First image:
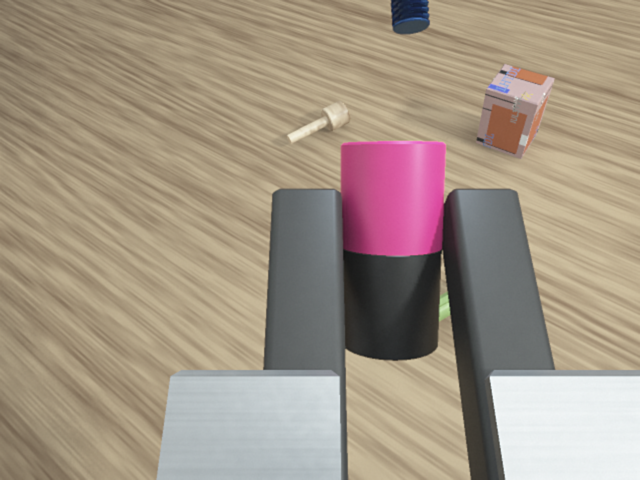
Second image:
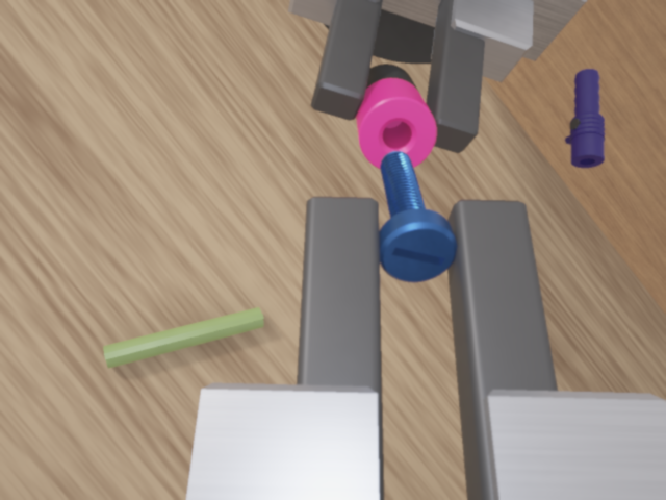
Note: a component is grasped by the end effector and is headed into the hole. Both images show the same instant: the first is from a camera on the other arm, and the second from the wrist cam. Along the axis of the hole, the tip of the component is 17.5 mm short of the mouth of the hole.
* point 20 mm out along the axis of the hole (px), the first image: (395, 11)
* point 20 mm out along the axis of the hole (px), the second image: (409, 173)
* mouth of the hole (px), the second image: (397, 136)
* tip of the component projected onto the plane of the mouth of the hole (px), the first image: (407, 142)
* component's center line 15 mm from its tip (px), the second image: (407, 210)
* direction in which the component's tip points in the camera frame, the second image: [-0.03, -0.63, 0.77]
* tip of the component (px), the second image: (395, 164)
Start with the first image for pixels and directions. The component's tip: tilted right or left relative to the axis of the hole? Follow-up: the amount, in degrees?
5° right
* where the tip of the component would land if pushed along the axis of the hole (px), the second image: (387, 133)
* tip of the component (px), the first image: (411, 27)
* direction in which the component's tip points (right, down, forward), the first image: [0.07, 1.00, 0.03]
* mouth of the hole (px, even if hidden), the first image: (392, 142)
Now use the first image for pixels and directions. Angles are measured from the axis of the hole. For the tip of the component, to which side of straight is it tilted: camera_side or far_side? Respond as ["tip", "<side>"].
["tip", "camera_side"]
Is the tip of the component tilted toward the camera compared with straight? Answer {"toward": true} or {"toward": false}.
{"toward": true}
